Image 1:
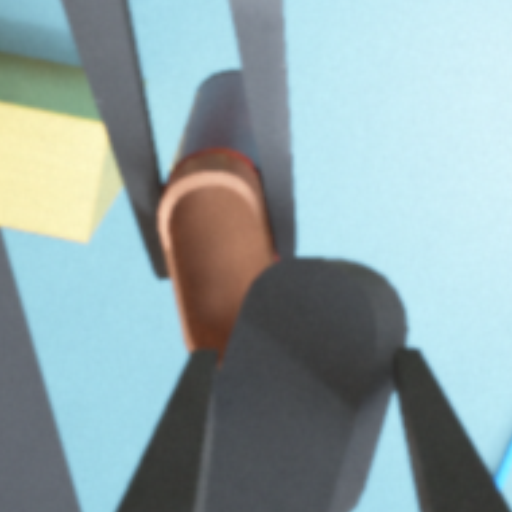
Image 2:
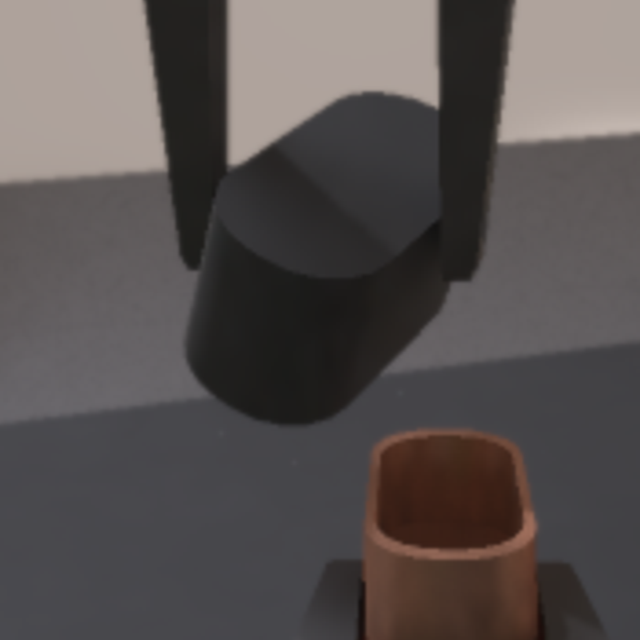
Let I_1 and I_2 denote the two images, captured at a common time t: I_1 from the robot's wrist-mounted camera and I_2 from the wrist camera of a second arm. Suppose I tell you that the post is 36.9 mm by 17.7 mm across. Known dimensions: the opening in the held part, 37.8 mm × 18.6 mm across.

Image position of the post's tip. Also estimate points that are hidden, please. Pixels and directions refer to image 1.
[221, 275]
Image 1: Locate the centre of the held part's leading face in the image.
[325, 389]
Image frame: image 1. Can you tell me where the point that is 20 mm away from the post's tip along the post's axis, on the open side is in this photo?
[213, 329]
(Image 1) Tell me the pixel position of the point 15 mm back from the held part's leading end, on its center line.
[296, 398]
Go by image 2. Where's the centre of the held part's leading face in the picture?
[321, 315]
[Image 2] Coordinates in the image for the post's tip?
[448, 486]
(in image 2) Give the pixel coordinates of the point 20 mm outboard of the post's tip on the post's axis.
[446, 306]
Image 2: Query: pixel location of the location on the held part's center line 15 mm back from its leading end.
[347, 218]
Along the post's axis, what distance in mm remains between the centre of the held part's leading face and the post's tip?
15 mm
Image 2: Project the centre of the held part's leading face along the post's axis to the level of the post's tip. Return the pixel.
[323, 437]
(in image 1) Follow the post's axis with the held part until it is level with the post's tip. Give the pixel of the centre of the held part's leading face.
[321, 343]
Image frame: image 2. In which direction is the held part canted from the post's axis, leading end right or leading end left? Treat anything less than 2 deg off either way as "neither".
Left
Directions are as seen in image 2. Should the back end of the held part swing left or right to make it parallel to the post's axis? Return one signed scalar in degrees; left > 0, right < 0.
13.3
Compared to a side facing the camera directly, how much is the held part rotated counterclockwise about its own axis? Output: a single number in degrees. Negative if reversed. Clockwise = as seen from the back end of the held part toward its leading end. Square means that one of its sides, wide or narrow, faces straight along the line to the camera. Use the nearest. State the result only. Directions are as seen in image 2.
-23.6
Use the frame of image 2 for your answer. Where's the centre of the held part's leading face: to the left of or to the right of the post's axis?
Left
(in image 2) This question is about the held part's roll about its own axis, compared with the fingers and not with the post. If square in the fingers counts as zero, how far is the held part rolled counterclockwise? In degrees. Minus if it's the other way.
-20.8
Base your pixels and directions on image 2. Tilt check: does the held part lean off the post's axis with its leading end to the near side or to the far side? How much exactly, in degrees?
26.5 deg to the far side
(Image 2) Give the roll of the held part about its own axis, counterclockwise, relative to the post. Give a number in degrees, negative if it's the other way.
-27.0
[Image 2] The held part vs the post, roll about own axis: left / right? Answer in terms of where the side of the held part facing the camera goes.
Left
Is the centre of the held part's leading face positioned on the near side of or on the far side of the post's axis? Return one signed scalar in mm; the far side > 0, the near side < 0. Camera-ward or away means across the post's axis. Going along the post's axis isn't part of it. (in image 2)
16
